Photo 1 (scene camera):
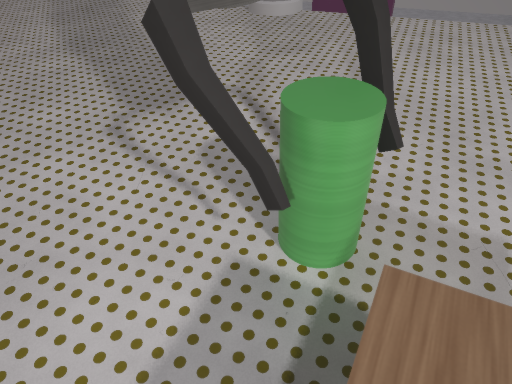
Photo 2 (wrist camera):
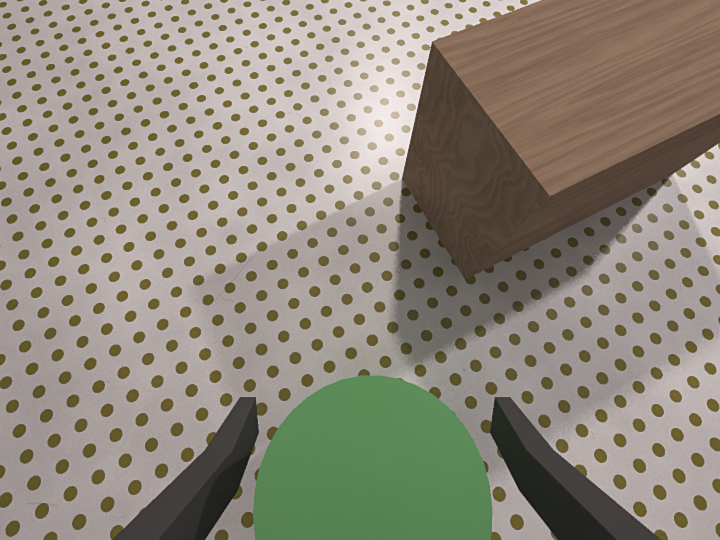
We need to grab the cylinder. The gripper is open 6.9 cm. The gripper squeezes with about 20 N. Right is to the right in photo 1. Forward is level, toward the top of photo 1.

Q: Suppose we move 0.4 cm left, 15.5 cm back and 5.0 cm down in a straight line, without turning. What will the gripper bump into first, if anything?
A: The cylinder
